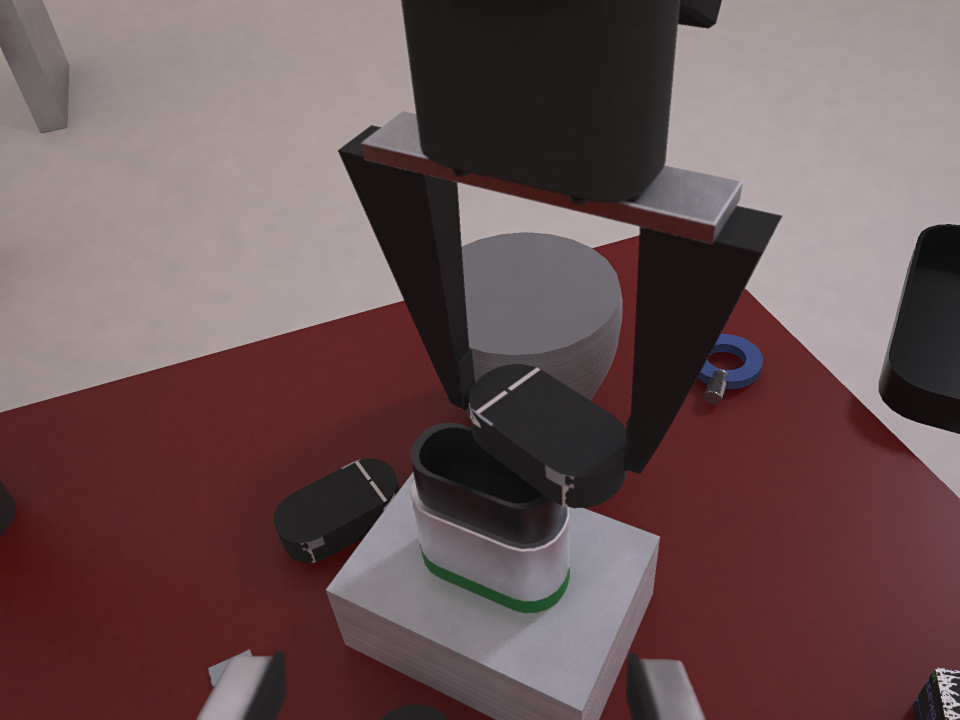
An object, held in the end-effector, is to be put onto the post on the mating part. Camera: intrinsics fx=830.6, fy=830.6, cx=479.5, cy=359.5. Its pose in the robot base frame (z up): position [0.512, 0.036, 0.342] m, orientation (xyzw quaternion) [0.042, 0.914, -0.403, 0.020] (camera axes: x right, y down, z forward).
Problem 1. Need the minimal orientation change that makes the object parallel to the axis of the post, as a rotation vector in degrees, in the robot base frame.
[0, 0, 0]
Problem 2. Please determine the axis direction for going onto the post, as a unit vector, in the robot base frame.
[0.00, 0.00, -1.00]
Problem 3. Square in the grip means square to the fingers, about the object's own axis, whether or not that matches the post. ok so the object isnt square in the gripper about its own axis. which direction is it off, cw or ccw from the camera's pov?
cw
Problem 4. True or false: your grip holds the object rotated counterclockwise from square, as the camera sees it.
False
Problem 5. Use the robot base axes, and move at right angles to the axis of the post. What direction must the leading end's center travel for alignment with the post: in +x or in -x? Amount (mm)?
+x, 22 mm
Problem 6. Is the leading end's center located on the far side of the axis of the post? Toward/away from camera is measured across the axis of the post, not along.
yes
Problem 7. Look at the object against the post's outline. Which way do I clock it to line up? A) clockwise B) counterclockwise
B
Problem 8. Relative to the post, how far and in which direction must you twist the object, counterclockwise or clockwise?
Twist it 19° counterclockwise.
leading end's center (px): (546, 448)
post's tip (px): (484, 463)
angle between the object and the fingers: 1°
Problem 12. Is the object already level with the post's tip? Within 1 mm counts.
yes
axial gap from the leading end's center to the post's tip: 0 mm
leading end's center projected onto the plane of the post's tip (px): (546, 448)
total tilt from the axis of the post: 1°
